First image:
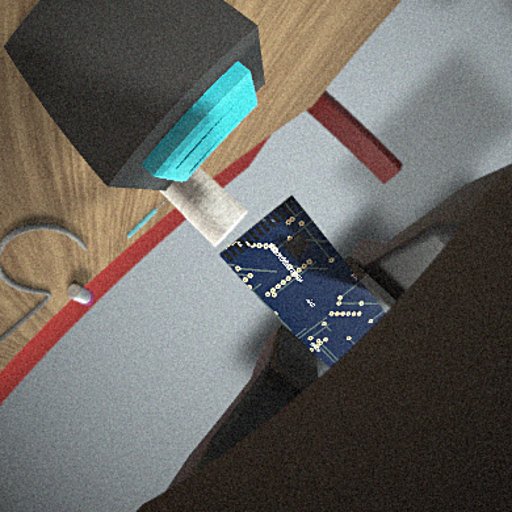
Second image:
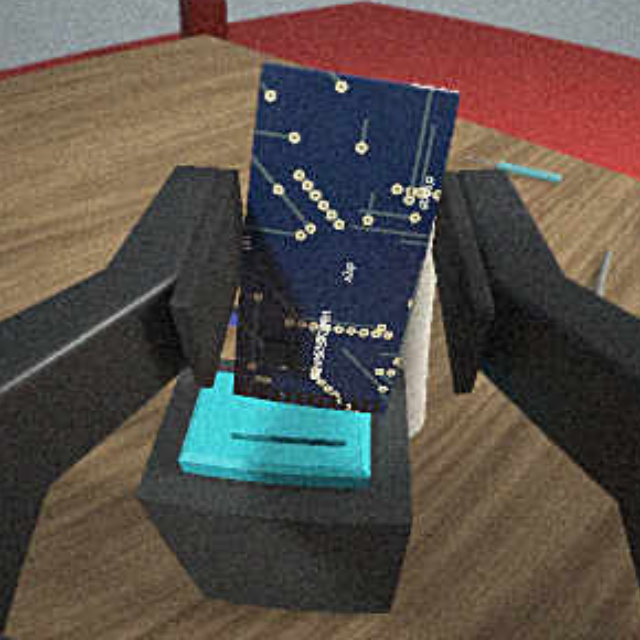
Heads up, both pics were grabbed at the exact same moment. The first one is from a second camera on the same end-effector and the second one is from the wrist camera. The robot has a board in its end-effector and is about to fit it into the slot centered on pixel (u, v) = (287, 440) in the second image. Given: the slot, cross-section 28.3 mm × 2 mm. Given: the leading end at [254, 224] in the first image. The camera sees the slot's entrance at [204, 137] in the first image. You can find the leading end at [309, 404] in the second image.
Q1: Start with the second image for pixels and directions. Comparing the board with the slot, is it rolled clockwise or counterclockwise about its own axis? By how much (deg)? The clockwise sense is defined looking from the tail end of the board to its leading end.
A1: 1 degree counterclockwise
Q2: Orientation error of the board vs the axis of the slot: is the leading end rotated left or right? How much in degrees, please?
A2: 10 degrees left
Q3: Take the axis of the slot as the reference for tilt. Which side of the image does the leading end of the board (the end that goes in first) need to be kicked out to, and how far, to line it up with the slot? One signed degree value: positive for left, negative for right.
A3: -10°
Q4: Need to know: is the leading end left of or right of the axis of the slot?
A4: right
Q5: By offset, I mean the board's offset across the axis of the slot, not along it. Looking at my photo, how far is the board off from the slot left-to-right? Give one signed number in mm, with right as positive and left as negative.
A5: +5.4 mm
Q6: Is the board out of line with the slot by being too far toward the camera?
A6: Yes
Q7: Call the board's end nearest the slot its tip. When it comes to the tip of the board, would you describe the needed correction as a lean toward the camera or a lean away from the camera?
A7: Away
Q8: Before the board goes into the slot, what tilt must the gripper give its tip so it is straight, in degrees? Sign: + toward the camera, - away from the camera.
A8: -7°
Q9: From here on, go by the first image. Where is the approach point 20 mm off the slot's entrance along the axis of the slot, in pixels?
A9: [245, 176]
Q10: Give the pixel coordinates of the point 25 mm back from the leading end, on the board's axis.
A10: [306, 285]
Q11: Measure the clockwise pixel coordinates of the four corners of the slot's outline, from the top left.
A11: [232, 107], [233, 108], [177, 168], [175, 168]
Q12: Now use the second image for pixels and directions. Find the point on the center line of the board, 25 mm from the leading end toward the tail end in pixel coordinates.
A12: [326, 295]
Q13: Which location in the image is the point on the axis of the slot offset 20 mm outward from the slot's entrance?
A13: [280, 391]
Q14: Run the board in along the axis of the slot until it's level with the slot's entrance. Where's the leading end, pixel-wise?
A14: [316, 486]
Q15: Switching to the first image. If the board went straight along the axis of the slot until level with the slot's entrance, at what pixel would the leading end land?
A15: [176, 149]
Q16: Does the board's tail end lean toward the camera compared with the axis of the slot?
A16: no
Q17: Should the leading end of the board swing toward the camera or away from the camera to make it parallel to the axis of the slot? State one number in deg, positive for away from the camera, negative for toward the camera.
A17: 9
